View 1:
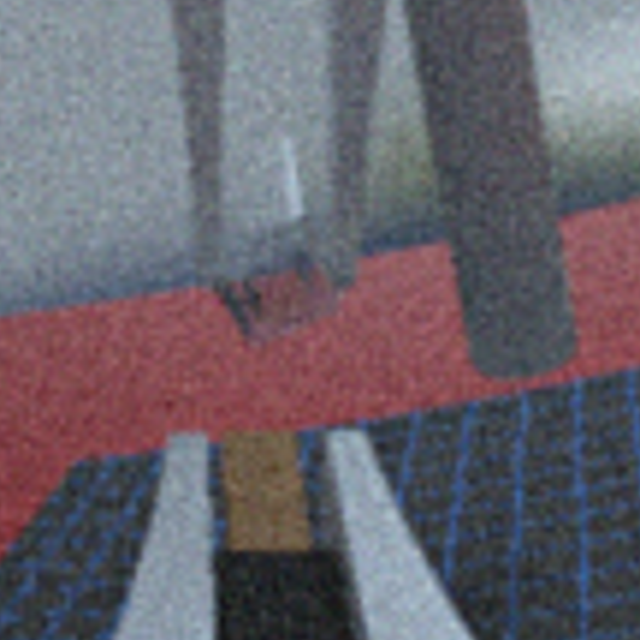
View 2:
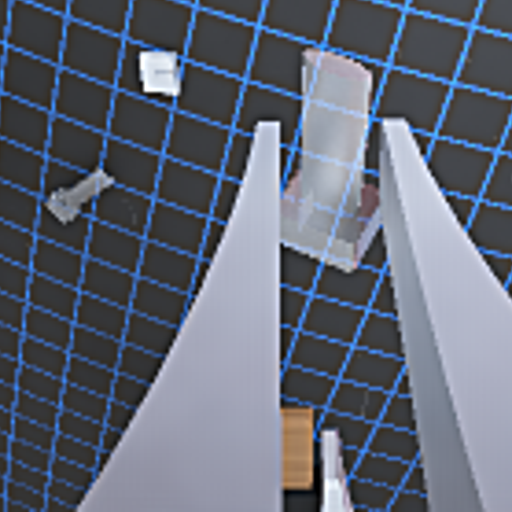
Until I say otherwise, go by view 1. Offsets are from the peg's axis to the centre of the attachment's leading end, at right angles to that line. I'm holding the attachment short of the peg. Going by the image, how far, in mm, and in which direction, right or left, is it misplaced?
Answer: 5.1 mm, right
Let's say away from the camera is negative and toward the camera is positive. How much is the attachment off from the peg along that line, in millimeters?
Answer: -4.4 mm
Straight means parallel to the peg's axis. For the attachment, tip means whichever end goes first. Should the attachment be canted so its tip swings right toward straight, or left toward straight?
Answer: Right
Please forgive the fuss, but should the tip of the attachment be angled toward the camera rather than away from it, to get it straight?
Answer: Yes
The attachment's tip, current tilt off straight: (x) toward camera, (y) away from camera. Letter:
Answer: y
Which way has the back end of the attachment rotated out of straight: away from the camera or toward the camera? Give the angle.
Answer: Toward the camera, 11°
